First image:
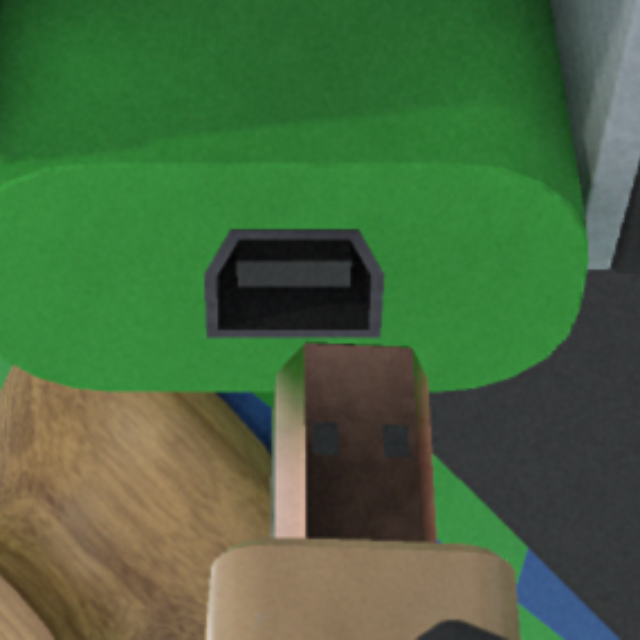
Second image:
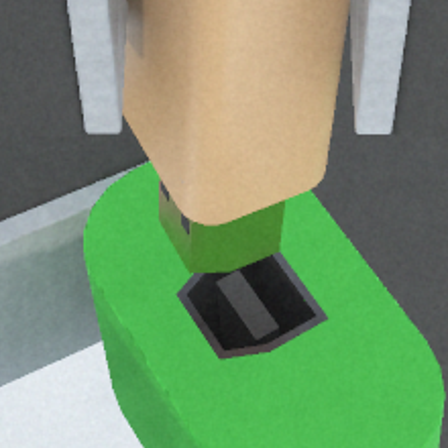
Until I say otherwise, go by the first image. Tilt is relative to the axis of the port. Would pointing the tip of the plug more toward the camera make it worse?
Yes

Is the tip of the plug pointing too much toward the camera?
Yes

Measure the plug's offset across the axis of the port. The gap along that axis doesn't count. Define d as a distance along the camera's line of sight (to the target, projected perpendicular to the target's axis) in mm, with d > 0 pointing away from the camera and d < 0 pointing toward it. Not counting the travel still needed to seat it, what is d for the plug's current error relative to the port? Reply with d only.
-0.8

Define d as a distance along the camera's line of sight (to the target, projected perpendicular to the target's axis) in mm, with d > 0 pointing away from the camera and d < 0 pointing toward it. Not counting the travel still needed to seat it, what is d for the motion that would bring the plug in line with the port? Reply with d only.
0.8

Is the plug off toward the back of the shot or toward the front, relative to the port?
Toward the front

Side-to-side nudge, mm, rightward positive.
-3.0 mm

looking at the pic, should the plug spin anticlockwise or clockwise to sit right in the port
anticlockwise

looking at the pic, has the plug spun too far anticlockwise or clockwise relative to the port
clockwise
